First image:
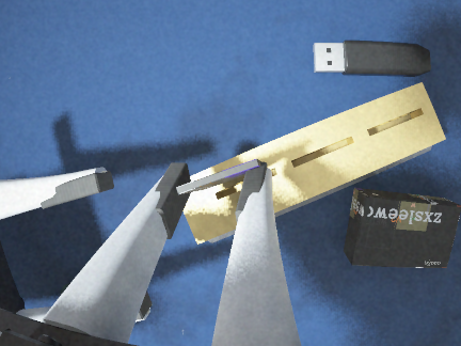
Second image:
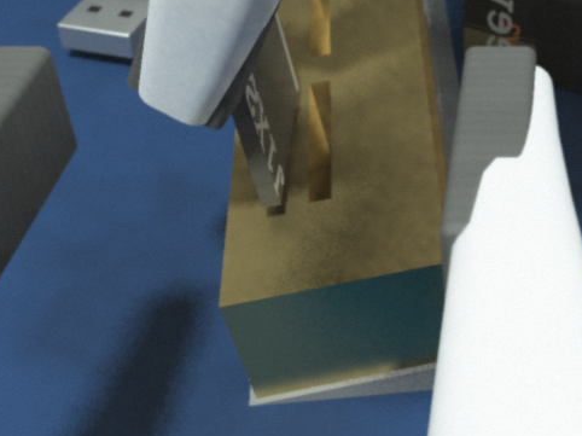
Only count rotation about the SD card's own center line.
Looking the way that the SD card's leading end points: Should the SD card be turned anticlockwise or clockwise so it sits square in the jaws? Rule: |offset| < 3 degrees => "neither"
Clockwise
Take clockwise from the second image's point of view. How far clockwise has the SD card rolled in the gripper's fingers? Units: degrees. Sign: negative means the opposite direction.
-19
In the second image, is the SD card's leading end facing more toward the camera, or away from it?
Away
